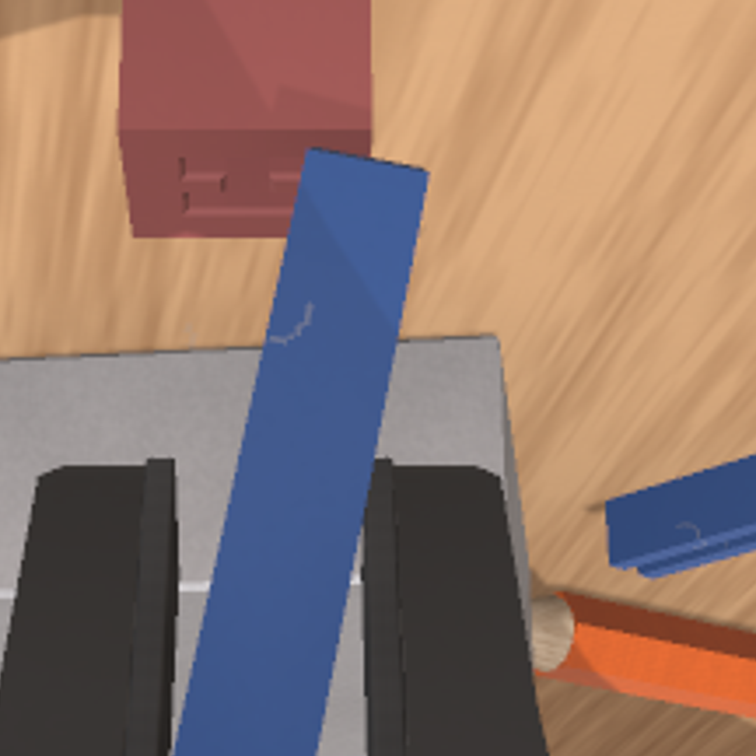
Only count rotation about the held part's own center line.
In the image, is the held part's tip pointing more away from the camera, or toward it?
Away
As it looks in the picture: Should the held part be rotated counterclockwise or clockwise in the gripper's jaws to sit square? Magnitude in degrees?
Counterclockwise, 2 degrees
